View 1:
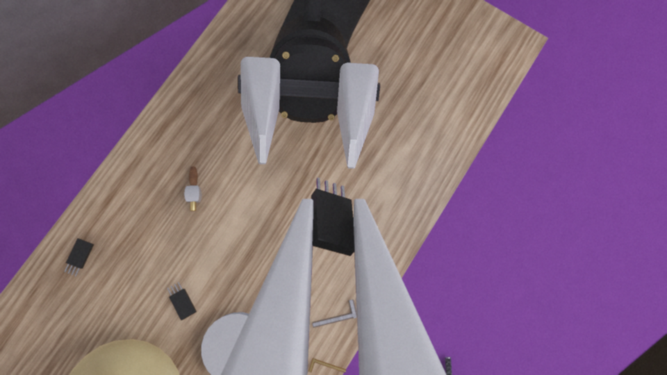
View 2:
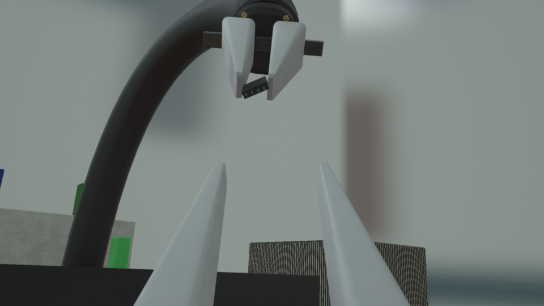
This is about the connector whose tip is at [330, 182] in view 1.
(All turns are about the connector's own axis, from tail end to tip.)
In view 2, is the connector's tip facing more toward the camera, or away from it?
toward
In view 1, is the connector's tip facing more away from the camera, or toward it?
away
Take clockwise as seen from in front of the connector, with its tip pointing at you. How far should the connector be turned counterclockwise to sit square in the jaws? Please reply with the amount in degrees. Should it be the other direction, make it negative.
-27
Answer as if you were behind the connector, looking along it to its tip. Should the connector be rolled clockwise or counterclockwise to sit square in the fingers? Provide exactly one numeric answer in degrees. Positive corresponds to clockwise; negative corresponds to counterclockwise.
-27
